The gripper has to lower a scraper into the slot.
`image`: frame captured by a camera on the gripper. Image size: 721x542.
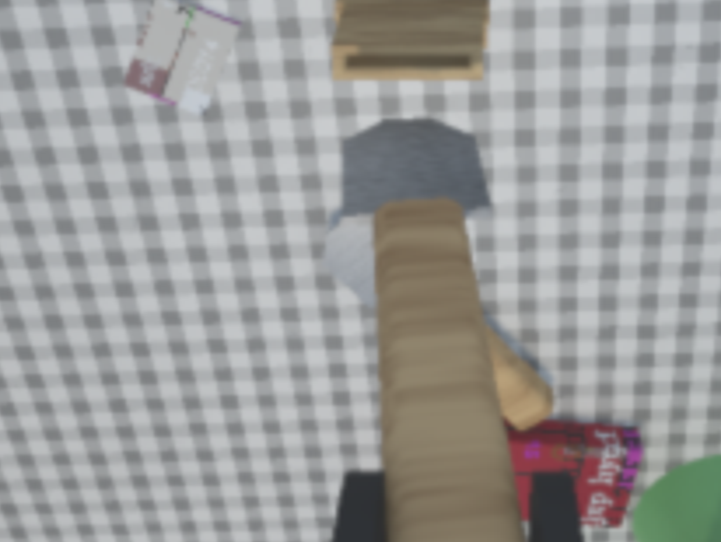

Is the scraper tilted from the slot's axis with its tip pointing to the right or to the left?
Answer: left
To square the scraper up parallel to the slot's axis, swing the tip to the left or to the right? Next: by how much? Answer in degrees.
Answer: right, 7 degrees
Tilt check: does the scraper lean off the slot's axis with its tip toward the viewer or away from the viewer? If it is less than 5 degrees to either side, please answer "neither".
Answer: neither
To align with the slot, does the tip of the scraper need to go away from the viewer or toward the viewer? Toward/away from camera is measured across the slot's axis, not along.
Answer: toward
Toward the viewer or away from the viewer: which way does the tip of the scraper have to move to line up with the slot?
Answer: toward
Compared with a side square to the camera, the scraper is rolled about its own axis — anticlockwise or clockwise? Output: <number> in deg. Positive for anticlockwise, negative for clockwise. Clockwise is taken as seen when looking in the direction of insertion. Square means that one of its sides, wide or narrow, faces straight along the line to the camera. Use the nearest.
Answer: -6
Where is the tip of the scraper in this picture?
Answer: (406, 120)
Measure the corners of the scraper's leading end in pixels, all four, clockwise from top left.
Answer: (383, 119), (429, 117), (429, 121), (383, 123)
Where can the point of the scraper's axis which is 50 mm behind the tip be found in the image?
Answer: (427, 301)
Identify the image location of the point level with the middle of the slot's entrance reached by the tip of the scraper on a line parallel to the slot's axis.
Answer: (409, 90)
